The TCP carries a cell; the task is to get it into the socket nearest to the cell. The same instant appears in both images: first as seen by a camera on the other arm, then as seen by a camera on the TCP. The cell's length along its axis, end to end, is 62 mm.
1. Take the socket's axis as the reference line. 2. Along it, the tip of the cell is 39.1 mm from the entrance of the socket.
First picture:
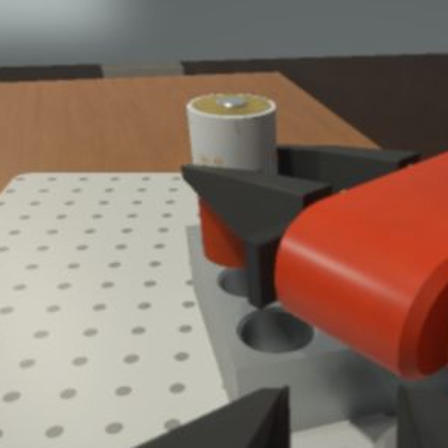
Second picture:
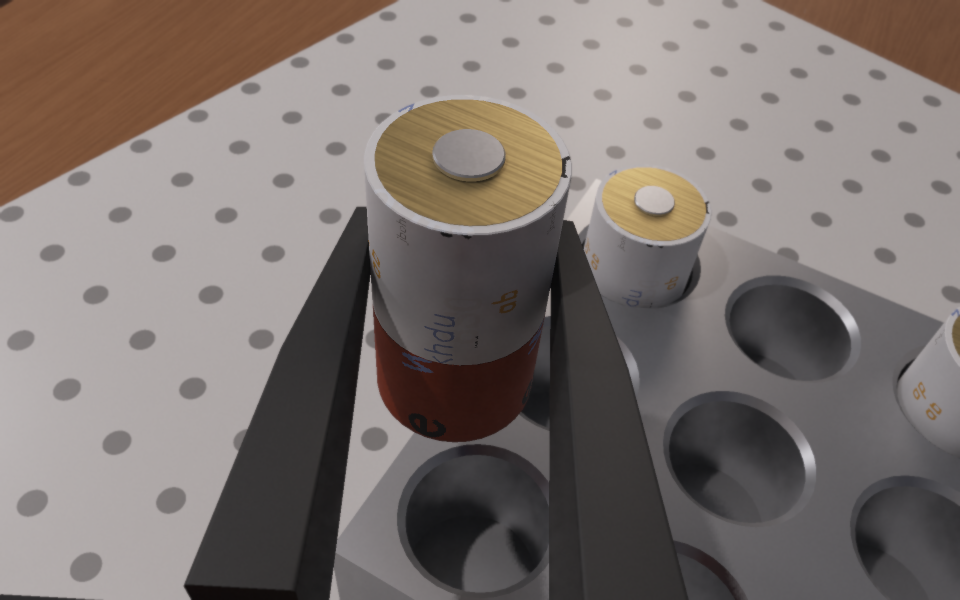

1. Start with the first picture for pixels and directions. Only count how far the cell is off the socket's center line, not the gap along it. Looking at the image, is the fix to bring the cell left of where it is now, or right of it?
The fix is to bring it right.
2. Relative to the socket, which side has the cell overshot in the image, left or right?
Left
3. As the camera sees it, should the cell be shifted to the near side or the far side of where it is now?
the near side
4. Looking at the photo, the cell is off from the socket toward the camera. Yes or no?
No
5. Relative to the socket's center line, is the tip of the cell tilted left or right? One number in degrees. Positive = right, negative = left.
0.0
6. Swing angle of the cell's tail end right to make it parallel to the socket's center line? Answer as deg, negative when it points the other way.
0.0
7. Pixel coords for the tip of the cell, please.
(241, 250)
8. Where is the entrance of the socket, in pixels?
(277, 328)
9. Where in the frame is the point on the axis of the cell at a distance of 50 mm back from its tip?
(233, 134)
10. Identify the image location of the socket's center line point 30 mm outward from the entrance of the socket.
(276, 273)
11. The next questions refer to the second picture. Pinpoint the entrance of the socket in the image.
(479, 516)
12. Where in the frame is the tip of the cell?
(454, 375)
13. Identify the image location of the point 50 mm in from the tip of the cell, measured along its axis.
(465, 207)
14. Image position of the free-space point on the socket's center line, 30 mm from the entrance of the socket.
(487, 454)
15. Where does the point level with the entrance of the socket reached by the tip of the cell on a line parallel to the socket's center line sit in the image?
(448, 464)
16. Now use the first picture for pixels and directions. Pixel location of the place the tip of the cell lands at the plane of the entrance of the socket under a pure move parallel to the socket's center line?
(246, 323)
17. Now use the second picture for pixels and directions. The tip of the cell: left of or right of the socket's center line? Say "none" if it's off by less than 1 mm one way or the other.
Left
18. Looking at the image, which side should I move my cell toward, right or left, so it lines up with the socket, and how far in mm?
Right, 8.6 mm
